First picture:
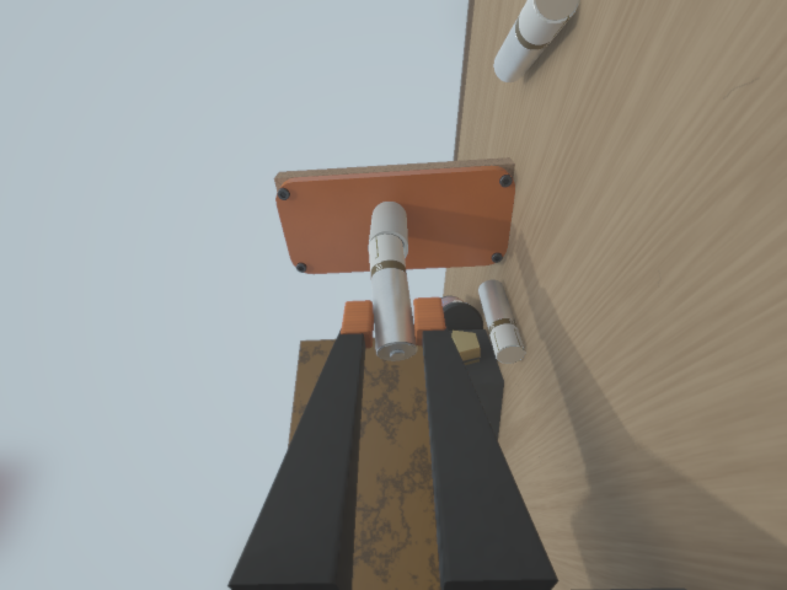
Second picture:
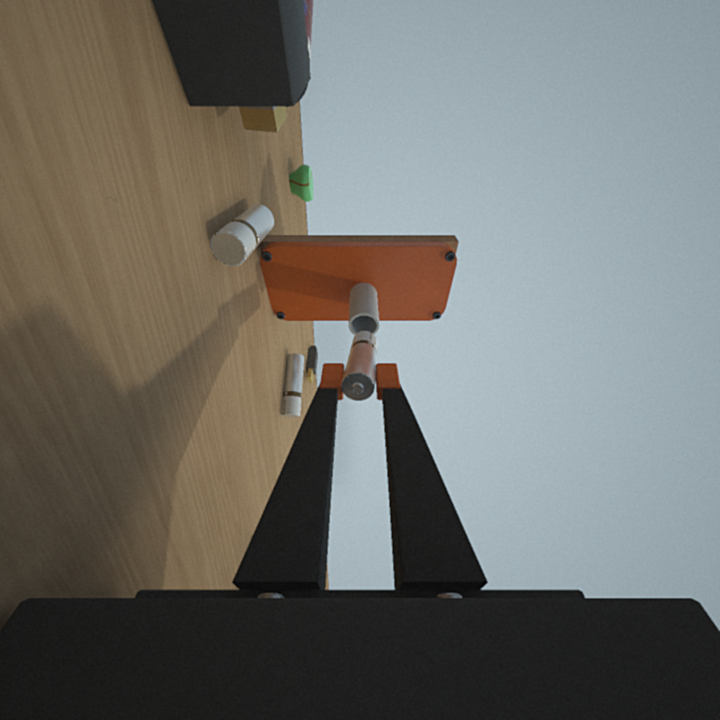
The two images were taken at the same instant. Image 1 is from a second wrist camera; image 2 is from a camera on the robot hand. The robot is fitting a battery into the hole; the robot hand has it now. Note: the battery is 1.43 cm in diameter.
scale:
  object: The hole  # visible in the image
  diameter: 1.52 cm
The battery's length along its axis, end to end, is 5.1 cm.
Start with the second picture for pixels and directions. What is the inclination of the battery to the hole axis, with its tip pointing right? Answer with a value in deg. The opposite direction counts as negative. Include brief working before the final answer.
Tip at (364, 342)
50 mm back along its center line: (357, 387)
If it were straight, that would be at (366, 415)
The difference has a component of 7.8 px left
At about 2.29 px/mm, that's 7.8 / 2.29 = 3.4 mm
Its rear end leans asin(3.4 / 50) = 4° that way, so its tip points right
=> 4
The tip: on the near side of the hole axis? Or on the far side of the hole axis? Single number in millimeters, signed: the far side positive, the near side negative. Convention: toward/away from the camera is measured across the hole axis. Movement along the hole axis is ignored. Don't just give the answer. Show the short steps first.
The second picture: tip at (364, 342), hole at (363, 326)
The first picture: tip at (385, 245), hole at (388, 249)
Let g be the gap along the axis, d the offset away from the second picture's camera, and s the offset to the right in the second picture
s ≈ 0.5 mm
In the second picture it looks 9.2 mm out along the axis: 0.61 g + 0.79 d = 9.2
In the first picture it looks -1.4 mm out along the axis: 0.48 g - 0.87 d + 0.11 s = -1.4
Solving: g = 7.5 mm, d = 5.8 mm
=> 5.8
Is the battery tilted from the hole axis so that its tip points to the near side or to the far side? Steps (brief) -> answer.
Tip at (364, 342)
50 mm back along its center line: (357, 387)
If it were straight, that would be at (366, 415)
The difference has a component of 22.5 px to the near side
At about 1.4 px/mm, that's 22.5 / 1.4 = 16.1 mm
Its rear end leans asin(16.1 / 50) = 19° that way, so its tip points to the far side
=> far side
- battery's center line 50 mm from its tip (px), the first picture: (397, 352)
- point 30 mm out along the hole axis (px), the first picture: (387, 287)
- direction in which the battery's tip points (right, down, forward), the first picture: [-0.09, -0.81, 0.58]
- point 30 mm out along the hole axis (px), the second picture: (364, 362)
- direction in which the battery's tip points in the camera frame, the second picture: [0.08, -0.44, 0.90]
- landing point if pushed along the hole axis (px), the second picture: (364, 333)
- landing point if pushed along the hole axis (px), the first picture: (386, 237)
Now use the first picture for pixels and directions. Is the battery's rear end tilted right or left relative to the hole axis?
right
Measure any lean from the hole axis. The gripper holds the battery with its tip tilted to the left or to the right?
The tip is tilted to the left.
